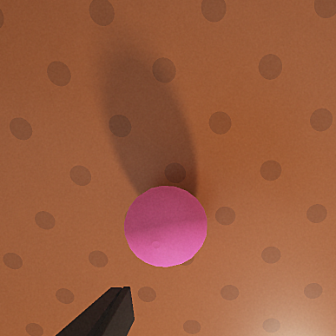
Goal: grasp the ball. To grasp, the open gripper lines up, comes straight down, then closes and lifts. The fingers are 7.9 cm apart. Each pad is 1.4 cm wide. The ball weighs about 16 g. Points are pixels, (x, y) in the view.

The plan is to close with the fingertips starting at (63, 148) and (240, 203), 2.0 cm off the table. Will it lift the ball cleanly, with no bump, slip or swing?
No
